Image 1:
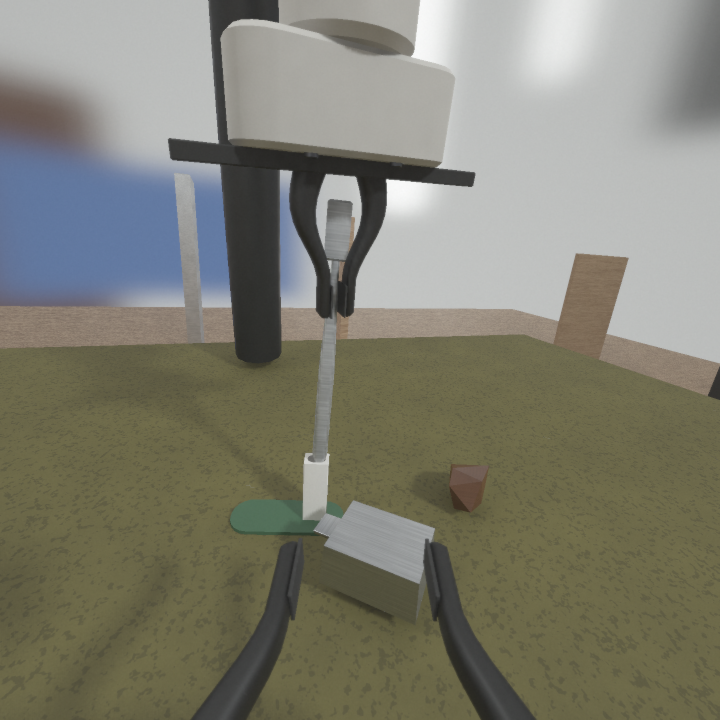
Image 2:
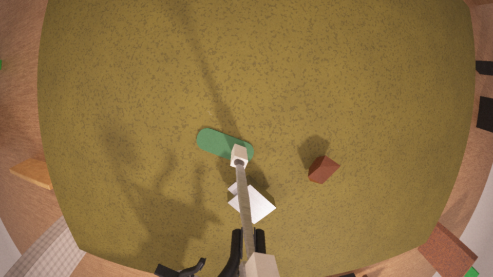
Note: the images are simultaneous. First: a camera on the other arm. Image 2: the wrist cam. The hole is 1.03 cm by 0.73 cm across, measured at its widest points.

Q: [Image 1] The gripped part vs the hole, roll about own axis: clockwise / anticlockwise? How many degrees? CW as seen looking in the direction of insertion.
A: Can't tell exactly from this view: somewhere between 9 degrees clockwise and 20 degrees anticlockwise. I'd look again from closer, or from another side.

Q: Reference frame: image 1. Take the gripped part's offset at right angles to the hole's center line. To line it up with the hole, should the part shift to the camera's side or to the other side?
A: the other side

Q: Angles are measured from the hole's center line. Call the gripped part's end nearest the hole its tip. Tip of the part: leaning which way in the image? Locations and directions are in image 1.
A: Left

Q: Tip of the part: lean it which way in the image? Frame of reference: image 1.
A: Right

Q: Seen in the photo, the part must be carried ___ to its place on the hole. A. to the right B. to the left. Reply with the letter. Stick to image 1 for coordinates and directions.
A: B

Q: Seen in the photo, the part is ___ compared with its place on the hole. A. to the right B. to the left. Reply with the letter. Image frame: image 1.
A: A

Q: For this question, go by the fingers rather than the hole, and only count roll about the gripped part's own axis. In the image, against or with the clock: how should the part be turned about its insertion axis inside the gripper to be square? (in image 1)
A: against the clock
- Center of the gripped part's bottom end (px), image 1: x=319, y=460
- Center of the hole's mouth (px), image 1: x=316, y=458
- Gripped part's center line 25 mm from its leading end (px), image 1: x=322, y=420
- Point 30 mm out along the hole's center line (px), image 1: x=318, y=410
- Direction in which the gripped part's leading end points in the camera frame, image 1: [-0.11, 0.95, 0.31]
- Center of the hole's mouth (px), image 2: x=239, y=163
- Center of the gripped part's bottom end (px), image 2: x=239, y=165
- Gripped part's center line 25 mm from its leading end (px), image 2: x=241, y=178
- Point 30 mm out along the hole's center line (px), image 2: x=239, y=177
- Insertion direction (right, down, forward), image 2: [-0.05, -0.26, 0.96]
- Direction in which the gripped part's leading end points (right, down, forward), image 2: [-0.08, -0.27, 0.96]
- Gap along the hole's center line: 0.2 mm
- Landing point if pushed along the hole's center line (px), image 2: x=239, y=165
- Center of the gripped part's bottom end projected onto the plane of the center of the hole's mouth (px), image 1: x=319, y=461

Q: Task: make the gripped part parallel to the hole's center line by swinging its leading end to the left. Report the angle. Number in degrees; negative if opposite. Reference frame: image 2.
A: -2

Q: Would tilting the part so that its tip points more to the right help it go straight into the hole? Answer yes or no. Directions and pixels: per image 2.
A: yes
